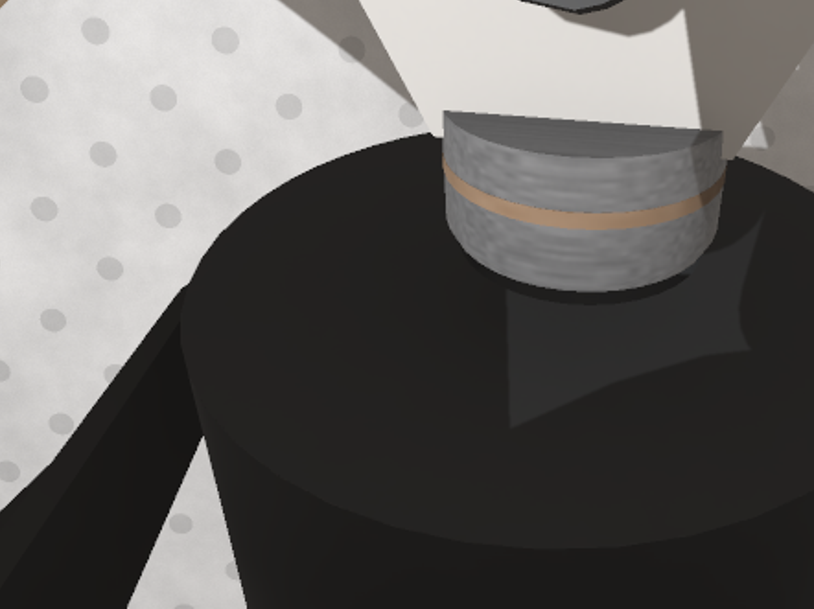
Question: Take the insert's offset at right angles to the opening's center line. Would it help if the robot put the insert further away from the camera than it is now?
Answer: Yes
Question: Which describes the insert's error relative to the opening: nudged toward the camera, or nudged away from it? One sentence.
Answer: It's nudged toward the camera.
